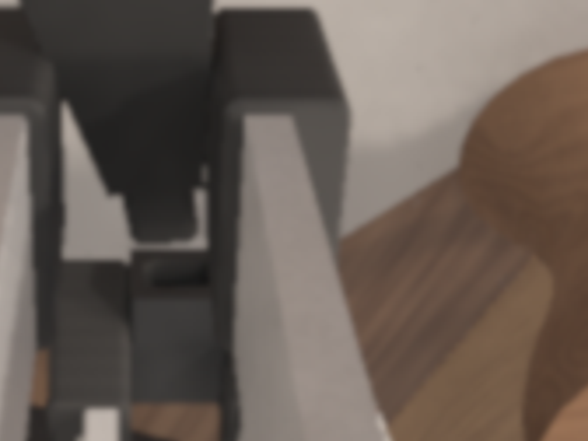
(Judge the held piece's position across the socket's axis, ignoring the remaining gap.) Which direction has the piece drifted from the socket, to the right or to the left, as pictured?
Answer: It has drifted to the left.

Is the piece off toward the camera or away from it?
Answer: toward

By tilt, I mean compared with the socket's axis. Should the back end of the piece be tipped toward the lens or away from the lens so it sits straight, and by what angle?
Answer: Away from the lens, 8°

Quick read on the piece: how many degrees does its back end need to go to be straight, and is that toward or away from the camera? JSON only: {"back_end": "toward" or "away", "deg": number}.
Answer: {"back_end": "away", "deg": 8}

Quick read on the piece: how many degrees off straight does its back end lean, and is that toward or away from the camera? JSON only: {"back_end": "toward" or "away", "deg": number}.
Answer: {"back_end": "toward", "deg": 8}

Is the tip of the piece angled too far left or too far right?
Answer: Too far right

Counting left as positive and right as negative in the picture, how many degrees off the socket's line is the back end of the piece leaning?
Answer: 6°
